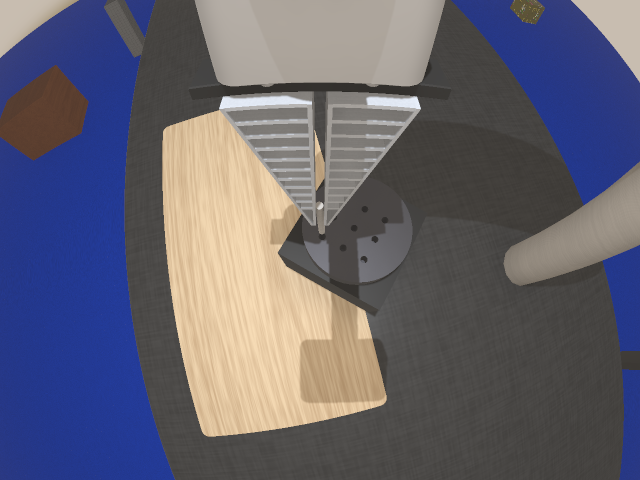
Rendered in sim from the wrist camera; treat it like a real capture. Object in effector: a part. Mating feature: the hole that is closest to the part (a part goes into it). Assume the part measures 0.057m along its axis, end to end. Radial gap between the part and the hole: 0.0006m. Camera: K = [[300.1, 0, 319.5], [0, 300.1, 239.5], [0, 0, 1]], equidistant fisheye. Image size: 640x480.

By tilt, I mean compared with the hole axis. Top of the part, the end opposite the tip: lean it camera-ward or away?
Away
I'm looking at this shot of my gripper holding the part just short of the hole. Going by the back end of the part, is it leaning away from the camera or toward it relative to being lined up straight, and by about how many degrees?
Toward the camera, 2°
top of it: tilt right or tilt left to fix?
right
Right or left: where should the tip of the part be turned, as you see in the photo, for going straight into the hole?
left
